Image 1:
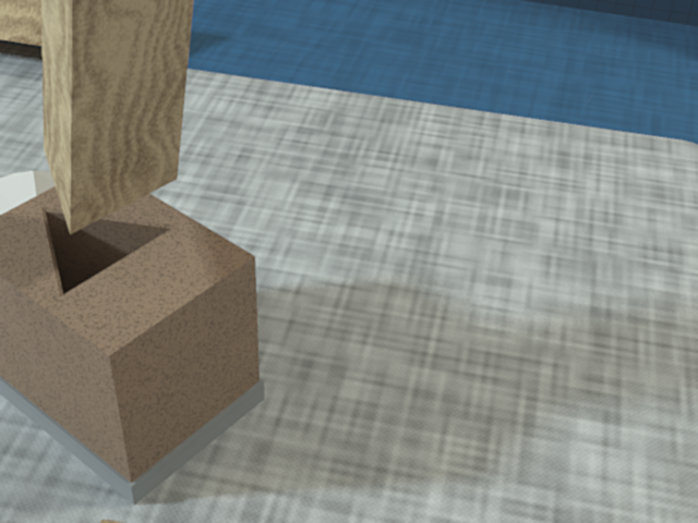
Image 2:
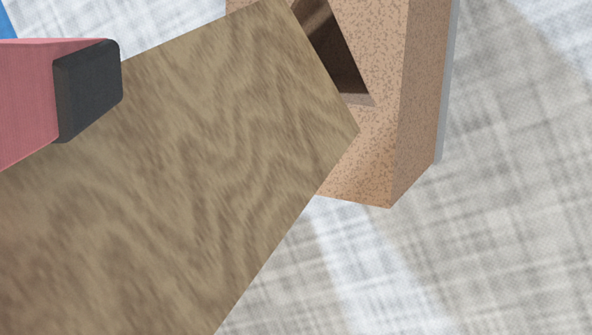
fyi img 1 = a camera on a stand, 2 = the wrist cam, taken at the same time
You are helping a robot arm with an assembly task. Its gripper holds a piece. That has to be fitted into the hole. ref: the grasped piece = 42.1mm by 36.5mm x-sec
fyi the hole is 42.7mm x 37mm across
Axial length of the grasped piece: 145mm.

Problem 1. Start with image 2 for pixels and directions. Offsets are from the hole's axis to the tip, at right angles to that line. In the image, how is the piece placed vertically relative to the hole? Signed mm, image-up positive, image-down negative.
-4.2 mm

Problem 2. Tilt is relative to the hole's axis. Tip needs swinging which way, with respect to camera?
Toward the camera.

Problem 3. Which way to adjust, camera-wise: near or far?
Far.

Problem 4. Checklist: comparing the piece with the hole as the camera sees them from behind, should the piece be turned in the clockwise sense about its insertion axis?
Yes

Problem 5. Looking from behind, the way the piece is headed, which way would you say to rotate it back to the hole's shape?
Clockwise.

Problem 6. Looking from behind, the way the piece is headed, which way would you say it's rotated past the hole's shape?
Counterclockwise.

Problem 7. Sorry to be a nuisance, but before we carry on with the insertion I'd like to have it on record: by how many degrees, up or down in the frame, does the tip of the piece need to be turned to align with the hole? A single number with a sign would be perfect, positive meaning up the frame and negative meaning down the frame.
-8°

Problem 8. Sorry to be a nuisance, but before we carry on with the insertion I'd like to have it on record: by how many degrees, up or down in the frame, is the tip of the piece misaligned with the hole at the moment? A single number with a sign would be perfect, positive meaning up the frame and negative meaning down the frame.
+8°

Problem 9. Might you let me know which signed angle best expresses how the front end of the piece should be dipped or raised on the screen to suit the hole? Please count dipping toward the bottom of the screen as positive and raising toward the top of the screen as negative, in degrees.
+8°
